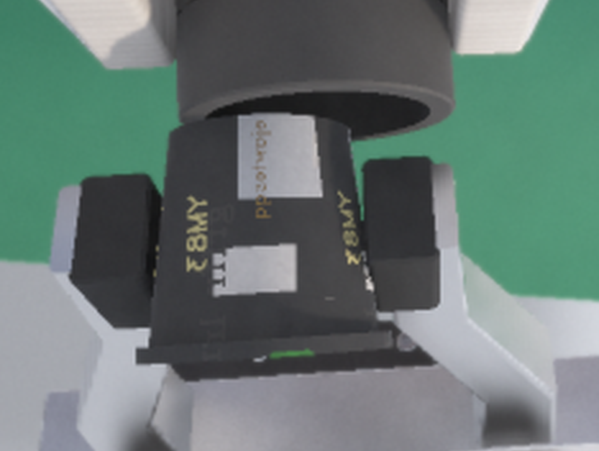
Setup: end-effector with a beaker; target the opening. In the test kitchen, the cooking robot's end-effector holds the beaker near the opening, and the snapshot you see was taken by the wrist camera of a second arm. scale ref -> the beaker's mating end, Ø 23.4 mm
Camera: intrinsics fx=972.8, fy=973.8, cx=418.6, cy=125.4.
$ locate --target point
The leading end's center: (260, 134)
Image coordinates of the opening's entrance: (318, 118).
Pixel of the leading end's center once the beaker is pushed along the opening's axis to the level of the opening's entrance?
(259, 133)

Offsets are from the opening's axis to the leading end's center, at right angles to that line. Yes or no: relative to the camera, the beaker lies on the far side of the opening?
Yes

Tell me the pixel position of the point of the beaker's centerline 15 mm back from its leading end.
(263, 248)

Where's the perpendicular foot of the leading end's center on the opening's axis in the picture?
(318, 119)

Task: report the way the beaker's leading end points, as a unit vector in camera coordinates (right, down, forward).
[-0.06, -0.98, 0.20]

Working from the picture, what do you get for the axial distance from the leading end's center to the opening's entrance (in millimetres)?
0.2 mm

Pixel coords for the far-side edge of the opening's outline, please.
(316, 140)

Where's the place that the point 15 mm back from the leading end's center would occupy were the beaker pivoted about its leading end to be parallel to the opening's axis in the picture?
(263, 248)

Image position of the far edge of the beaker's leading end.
(262, 150)
